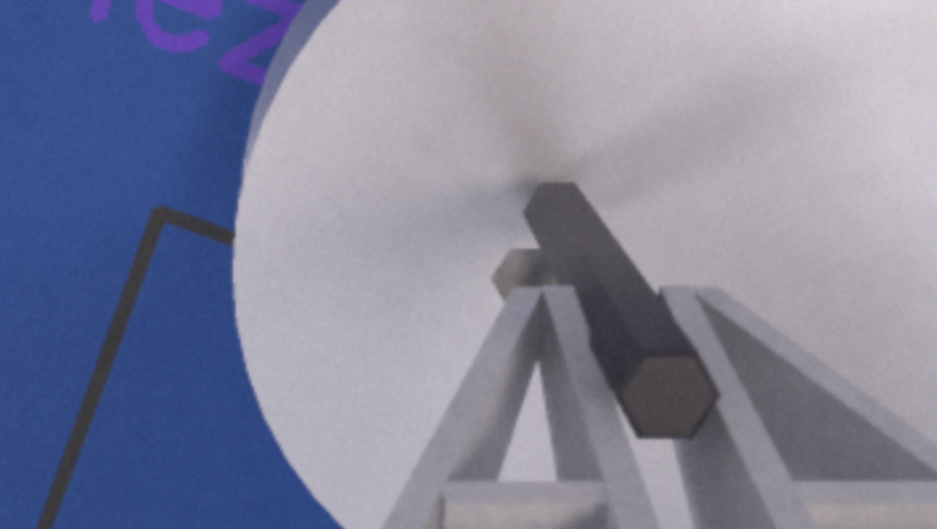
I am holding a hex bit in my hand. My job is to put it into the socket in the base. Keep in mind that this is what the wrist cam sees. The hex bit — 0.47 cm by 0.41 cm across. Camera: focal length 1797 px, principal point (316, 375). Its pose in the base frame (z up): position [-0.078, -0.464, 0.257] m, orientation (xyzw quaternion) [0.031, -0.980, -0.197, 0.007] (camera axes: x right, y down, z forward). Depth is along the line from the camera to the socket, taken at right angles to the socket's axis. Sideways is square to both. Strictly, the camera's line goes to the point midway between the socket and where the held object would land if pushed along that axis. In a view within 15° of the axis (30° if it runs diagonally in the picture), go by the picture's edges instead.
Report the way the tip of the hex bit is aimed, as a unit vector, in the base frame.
[-0.03, 0.13, -0.99]
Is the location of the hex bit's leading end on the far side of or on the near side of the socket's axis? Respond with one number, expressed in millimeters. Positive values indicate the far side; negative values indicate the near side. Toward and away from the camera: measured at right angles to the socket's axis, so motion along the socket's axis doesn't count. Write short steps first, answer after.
Tip at (556, 212), socket at (526, 278)
Gap along the axis ≈ 2.6 mm
Pushed straight in, it lands at (551, 200)
Its miss has a component of 64.6 px to the near side
Scale that way ≈ 13.39 px/mm
Offset = 64.6 / 13.39 = 4.8 mm
Answer: -4.8
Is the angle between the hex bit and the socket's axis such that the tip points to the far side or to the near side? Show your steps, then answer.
If it were straight, the hex bit would be seen about 19° from end-on
It's seen about 12° from end-on
Its tail end leans 19 - 12 = 7° to the near side, so its tip points to the far side
Answer: Far side
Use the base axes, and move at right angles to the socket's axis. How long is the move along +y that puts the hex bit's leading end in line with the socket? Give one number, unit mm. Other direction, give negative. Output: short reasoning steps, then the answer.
Move right ≈ -3.5 mm, along [-0.90, -0.43, 0.00]
Move to the far side ≈ 4.8 mm, along [-0.43, 0.90, 0.00]
y: -3.5 × -0.43 + 4.8 × 0.9 = 5.8 mm
Answer: 5.8
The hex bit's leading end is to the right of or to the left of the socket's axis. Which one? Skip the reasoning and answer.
Right
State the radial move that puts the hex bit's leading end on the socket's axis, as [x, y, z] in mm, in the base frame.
[1.1, 5.9, 0.0]
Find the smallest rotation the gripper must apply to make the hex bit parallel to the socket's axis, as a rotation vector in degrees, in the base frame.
[-8, -2, 0]
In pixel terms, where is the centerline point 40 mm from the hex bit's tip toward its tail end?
(645, 358)
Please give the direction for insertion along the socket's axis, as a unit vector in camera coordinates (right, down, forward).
[0.00, -0.39, 0.92]
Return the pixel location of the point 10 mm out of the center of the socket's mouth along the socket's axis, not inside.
(543, 329)
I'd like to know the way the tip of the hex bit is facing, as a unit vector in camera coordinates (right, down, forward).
[0.02, -0.26, 0.97]
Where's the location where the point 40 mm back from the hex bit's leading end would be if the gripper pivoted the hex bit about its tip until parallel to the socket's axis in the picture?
(660, 464)
